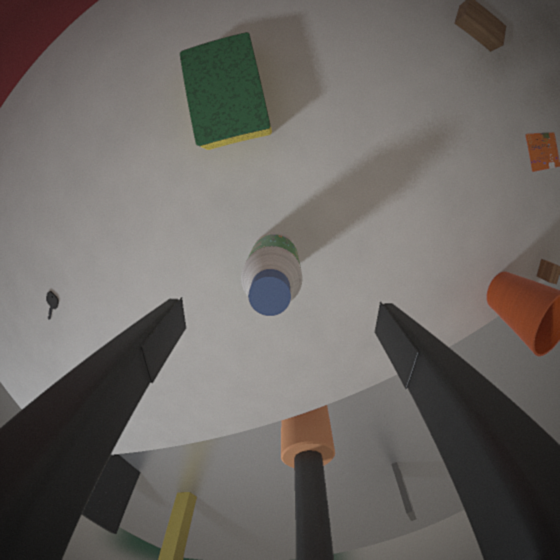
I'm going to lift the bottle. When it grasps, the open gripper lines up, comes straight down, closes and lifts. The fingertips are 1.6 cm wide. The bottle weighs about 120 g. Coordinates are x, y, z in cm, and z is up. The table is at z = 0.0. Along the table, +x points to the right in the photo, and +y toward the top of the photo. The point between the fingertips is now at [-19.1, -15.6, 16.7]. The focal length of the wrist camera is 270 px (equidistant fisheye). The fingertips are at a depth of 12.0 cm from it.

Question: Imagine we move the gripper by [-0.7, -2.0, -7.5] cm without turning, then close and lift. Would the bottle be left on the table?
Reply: No

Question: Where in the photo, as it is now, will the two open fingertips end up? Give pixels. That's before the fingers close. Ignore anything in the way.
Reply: [212, 292] and [333, 295]

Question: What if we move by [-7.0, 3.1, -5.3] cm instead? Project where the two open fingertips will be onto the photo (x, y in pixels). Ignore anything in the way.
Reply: [114, 234] and [240, 230]

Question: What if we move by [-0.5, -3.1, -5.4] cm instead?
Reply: [208, 318] and [339, 321]
